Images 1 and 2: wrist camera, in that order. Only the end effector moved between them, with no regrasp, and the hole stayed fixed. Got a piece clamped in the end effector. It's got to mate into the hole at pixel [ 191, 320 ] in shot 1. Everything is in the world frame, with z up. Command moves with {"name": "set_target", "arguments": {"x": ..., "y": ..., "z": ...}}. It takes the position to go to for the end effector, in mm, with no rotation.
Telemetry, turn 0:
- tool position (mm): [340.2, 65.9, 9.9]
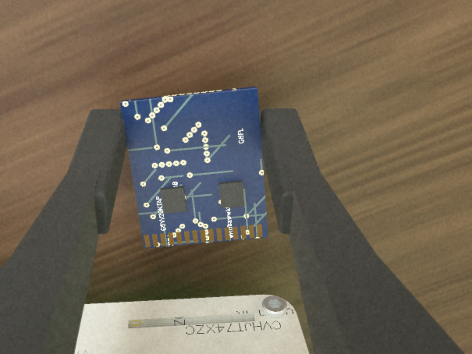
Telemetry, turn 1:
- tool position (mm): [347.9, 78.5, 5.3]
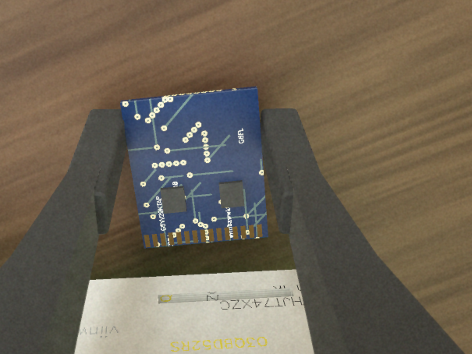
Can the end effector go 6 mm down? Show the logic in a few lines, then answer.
Now at [347.9, 78.5, 5.3]
Move by [0.0, 0.0, -6.0]
x: 347.9 + 0.0 = 347.9
y: 78.5 + 0.0 = 78.5
z: 5.3 - 6.0 = -0.7
Final answer: {"name": "set_target", "arguments": {"x": 347.9, "y": 78.5, "z": -0.7}}
